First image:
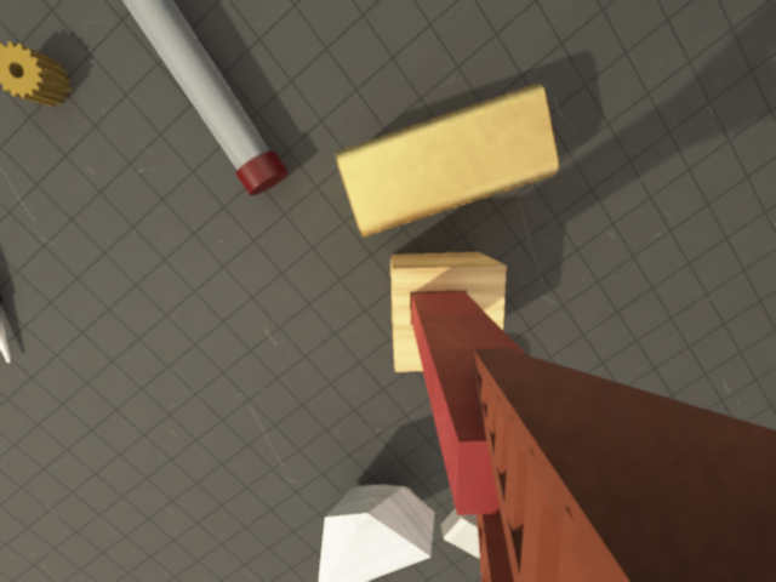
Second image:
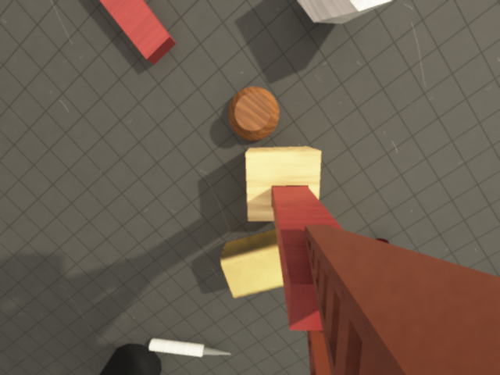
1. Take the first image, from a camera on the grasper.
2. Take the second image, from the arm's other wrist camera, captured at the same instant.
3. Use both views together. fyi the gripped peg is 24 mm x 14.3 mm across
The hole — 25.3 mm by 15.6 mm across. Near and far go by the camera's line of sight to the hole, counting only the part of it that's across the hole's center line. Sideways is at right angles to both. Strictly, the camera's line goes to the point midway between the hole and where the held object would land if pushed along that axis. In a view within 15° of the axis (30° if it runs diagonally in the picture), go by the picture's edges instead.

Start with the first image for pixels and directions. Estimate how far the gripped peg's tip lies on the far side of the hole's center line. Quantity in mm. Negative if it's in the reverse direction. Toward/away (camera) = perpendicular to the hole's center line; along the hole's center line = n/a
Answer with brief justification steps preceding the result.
The first image: tip at x=438, y=307, hole at x=438, y=307
The second image: tip at x=289, y=196, hole at x=289, y=196
Let g be the gap along the axis, d the offset away from the first image's camera, and s the offset to the right in the first image
s ≈ 0.0 mm
In the first image it looks 0.1 mm out along the axis: 0.31 g + 0.95 d = 0.1
In the second image it looks 0.1 mm out along the axis: 0.29 g - 0.96 d + 0.06 s = 0.1
Solving: g = 0.3 mm, d = 0.0 mm
So: 0.0
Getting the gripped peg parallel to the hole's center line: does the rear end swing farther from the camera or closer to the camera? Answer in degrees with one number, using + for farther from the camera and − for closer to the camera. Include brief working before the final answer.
If it were straight, the gripped peg would be seen about 18° from end-on
It's seen about 17° from end-on
Its rear end leans 18 - 17 = 1° closer to the camera, so its tip points farther from the camera
So: 1
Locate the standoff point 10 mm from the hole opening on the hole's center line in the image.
x=441, y=314
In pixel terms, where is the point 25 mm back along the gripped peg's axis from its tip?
x=447, y=325
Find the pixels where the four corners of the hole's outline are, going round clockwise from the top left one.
x=409, y=291, x=466, y=290, x=465, y=323, x=410, y=325
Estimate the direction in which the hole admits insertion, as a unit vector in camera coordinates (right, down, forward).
[-0.01, -0.25, 0.97]
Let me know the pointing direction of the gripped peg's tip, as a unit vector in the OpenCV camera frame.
[-0.01, -0.24, 0.97]
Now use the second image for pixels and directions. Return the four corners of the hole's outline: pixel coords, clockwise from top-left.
x=271, y=185, x=308, y=184, x=307, y=206, x=271, y=207
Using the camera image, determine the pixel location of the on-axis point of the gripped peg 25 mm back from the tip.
x=294, y=207
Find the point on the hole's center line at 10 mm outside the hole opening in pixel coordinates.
x=291, y=200
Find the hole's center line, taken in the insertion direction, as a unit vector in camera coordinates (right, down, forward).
[0.05, -0.25, 0.97]
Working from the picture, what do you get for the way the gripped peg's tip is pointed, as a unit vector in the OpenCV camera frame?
[0.05, -0.26, 0.96]
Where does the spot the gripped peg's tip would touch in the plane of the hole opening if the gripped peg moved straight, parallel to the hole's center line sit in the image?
x=289, y=196
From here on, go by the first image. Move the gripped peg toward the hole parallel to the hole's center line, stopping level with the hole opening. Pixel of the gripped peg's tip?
x=438, y=307
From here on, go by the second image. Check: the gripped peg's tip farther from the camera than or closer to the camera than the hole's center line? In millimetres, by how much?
0.0 mm
